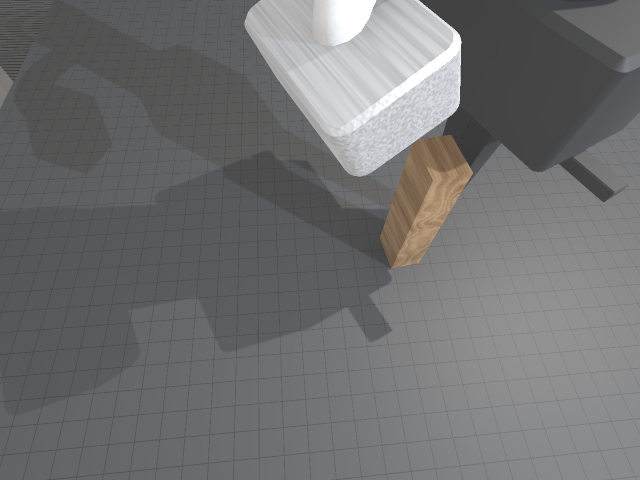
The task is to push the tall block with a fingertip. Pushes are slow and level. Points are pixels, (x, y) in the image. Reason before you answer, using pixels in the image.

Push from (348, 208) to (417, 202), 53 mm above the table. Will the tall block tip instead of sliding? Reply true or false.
Center of mass: (416, 212)
The push is 53 mm up, and the edge of the base is 9 mm past the center of mass.
Tipping takes table friction over about 0.2, and most tables have more.
Answer: true
